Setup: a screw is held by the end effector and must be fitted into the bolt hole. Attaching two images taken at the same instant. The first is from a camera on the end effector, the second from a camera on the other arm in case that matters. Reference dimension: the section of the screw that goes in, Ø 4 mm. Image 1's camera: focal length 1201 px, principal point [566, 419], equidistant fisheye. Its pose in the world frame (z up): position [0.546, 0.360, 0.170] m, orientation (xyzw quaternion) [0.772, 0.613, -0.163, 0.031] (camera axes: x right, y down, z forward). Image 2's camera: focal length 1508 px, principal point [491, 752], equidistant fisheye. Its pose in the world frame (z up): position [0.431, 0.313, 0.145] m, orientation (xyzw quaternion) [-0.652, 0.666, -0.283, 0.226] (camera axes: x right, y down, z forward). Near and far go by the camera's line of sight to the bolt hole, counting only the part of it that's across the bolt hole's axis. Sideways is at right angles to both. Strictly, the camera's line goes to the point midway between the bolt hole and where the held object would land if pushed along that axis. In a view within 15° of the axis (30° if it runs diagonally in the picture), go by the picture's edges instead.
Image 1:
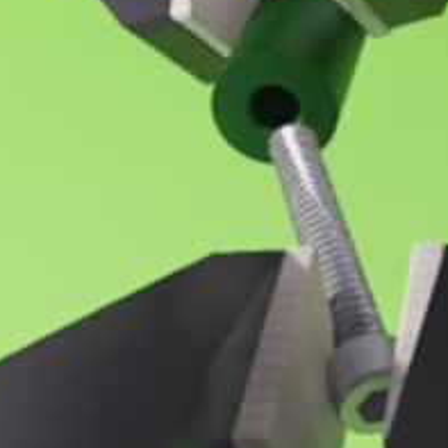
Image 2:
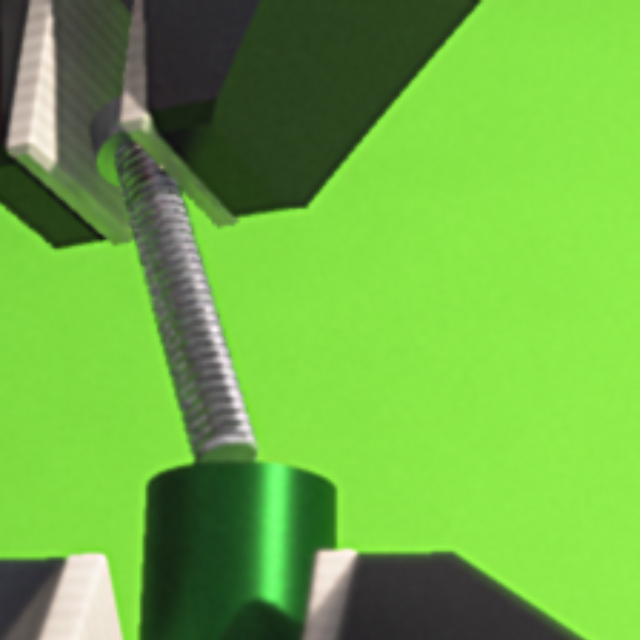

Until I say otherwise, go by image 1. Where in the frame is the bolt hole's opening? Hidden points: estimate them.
[274, 110]
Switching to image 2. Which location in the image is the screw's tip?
[227, 460]
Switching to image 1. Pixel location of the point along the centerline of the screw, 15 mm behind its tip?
[332, 262]
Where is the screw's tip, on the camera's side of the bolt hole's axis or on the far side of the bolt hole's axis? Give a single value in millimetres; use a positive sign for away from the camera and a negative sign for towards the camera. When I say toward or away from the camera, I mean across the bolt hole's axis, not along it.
0.7
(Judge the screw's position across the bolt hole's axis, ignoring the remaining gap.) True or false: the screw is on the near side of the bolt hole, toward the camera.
False
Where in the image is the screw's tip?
[292, 143]
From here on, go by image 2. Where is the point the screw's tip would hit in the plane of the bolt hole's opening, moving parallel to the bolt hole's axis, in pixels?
[225, 501]
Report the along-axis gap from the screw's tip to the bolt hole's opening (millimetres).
2.5
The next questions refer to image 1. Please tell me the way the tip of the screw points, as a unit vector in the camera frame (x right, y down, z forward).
[-0.35, -0.73, 0.59]
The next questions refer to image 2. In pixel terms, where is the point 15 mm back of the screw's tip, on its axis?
[173, 270]
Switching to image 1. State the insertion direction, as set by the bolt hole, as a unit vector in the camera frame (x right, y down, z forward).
[0.01, -0.70, 0.72]
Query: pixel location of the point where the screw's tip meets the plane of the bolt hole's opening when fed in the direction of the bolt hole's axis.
[298, 127]
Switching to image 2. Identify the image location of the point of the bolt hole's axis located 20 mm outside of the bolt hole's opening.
[258, 178]
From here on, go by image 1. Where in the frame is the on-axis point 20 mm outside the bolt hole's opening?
[216, 255]
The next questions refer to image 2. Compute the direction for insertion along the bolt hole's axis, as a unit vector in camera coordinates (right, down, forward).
[0.00, 0.99, -0.13]
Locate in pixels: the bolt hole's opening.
[241, 490]
